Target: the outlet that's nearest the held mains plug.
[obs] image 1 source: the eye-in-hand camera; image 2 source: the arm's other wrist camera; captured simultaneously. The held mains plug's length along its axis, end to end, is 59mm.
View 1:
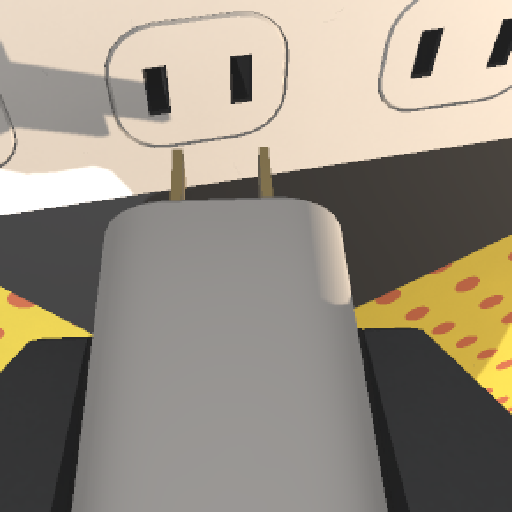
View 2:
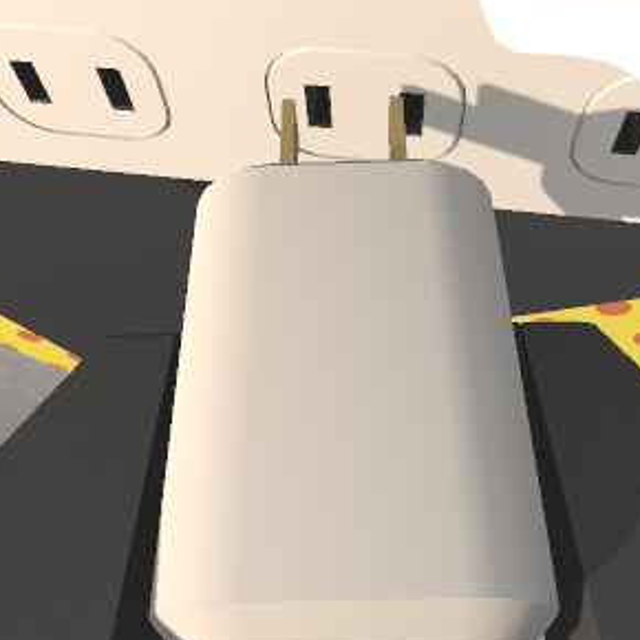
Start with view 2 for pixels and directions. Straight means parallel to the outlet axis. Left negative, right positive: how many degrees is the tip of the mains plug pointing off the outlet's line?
-9°
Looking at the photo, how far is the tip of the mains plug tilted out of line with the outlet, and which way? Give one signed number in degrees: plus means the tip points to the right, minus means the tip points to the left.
-9°
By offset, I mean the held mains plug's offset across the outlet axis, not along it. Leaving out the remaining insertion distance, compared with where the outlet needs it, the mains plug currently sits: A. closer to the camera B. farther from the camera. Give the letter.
A
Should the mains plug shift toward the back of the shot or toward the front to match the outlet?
Toward the back
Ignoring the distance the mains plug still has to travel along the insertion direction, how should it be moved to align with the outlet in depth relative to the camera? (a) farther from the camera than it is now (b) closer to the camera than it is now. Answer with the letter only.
a
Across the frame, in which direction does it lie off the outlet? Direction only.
left
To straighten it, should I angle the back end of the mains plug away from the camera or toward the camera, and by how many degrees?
Away from the camera, 4 degrees
